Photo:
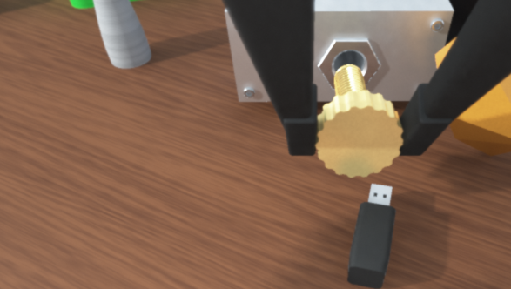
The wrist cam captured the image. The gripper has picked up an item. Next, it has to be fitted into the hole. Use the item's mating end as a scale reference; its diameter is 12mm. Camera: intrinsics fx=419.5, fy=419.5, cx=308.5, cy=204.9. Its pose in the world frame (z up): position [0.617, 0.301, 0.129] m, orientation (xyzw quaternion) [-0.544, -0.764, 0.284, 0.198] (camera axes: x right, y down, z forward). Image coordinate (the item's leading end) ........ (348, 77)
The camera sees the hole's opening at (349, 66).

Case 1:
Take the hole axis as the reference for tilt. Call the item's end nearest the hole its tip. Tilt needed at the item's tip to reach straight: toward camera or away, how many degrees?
Toward, 5°
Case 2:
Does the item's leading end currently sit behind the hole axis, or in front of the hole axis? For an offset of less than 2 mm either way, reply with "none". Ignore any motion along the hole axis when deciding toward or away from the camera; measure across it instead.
In front
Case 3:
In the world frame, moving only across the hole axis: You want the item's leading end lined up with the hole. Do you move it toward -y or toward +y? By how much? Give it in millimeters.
+y, 1.6 mm
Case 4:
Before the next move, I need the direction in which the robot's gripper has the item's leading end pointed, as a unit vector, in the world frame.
[-0.94, -0.34, -0.09]
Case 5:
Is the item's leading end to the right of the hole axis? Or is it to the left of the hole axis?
Left
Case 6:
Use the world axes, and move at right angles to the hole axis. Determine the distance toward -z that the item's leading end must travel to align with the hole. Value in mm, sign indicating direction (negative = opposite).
4.5
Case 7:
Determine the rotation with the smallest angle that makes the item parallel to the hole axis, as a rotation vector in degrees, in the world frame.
[-2, 5, -1]
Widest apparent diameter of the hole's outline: 31 px
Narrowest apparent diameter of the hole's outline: 27 px
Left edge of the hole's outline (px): (334, 68)
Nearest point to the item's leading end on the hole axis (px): (351, 87)
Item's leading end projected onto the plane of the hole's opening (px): (346, 57)
